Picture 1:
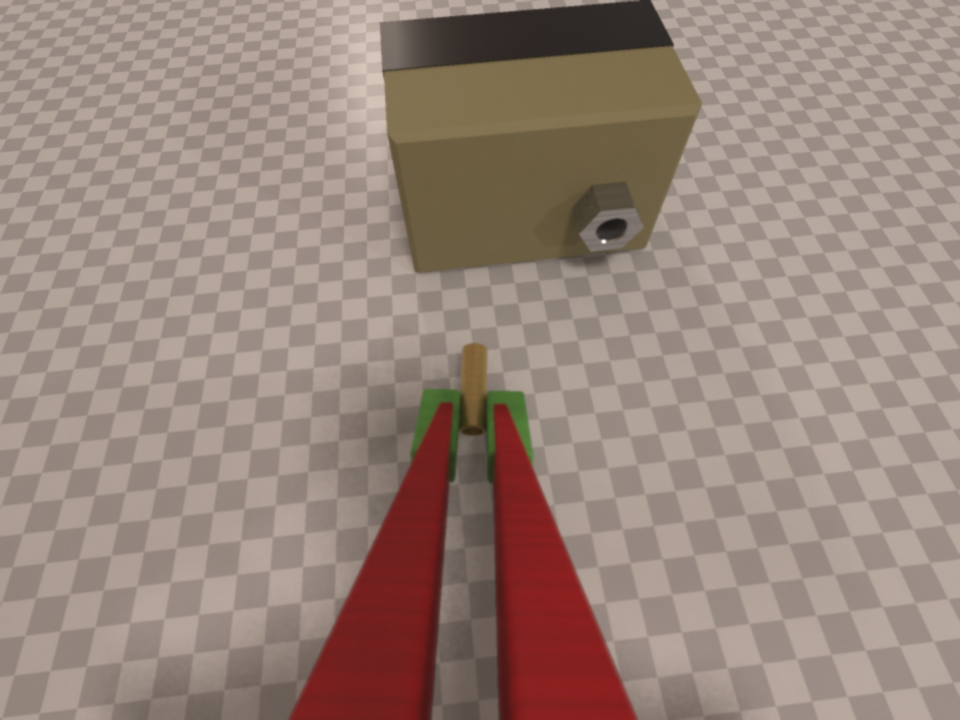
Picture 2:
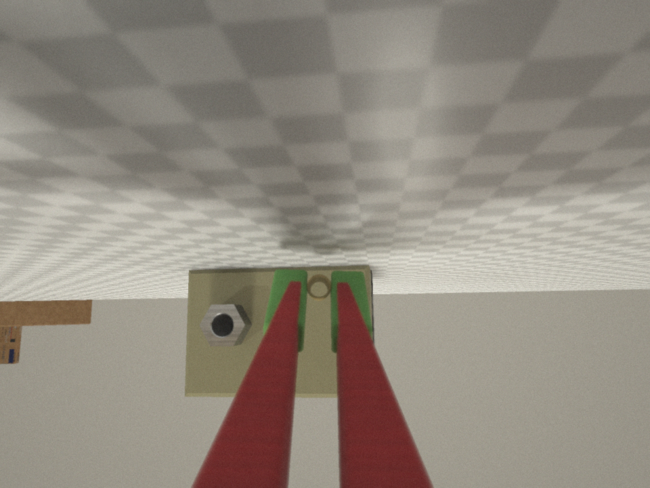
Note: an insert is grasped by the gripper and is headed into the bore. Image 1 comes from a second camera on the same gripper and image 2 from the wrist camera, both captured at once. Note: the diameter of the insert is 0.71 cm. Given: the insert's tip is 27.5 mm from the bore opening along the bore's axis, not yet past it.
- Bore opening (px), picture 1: (611, 230)
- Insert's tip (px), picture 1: (474, 349)
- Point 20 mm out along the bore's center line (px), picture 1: (629, 286)
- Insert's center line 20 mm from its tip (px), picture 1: (473, 416)
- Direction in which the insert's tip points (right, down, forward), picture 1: [0.02, -0.87, 0.50]
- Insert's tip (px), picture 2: (318, 290)
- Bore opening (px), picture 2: (222, 325)
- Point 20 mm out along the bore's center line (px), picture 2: (202, 326)
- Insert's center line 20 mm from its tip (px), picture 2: (319, 287)
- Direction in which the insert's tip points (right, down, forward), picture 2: [-0.01, 0.14, 0.99]
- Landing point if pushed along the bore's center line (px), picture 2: (328, 294)
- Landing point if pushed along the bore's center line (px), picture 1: (464, 272)

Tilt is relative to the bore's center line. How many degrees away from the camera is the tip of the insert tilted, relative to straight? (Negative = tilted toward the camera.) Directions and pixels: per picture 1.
2.6°

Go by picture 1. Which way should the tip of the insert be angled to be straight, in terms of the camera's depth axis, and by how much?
Toward the camera, 2.6°

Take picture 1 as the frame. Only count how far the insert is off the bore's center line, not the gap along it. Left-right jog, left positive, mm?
-45 mm

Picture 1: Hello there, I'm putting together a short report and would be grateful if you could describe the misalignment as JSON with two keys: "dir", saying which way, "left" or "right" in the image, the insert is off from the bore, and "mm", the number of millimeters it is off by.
{"dir": "left", "mm": 45}

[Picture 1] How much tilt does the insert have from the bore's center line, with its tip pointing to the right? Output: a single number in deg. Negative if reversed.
+7.5

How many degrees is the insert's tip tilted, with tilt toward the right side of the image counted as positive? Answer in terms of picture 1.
7.5°

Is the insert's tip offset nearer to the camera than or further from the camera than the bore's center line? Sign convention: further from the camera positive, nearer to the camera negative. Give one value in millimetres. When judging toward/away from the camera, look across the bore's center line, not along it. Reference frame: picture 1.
+2

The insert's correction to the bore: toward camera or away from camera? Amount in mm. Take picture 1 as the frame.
Toward camera, 2 mm.
